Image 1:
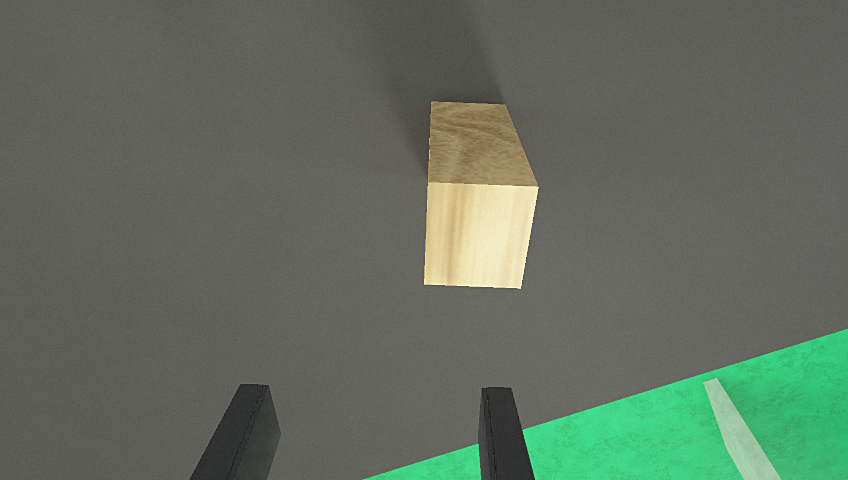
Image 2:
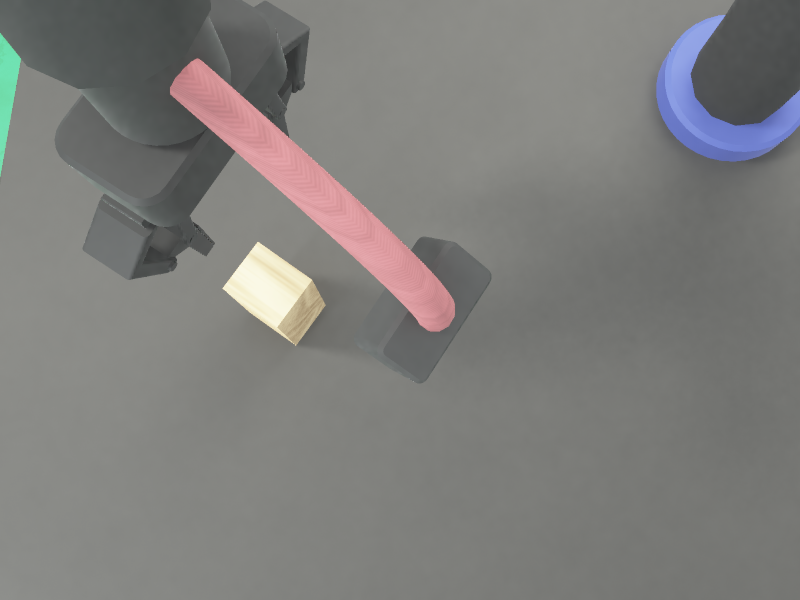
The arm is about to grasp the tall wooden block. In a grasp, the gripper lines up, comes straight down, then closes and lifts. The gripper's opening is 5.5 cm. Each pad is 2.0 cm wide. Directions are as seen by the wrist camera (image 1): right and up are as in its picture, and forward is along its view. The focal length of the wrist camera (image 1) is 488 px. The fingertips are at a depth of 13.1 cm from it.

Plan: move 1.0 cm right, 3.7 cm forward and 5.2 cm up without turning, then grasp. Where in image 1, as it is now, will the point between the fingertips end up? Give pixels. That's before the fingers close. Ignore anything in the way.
(417, 223)

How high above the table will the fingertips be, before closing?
5.3 cm

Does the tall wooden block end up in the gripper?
No
